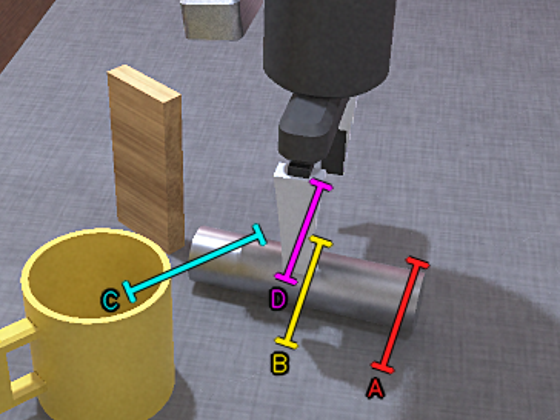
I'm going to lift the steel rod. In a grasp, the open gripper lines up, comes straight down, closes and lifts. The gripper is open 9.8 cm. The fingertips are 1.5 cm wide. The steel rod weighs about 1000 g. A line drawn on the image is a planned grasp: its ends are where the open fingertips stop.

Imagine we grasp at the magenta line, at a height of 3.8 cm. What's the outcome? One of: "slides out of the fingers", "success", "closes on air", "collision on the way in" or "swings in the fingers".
closes on air
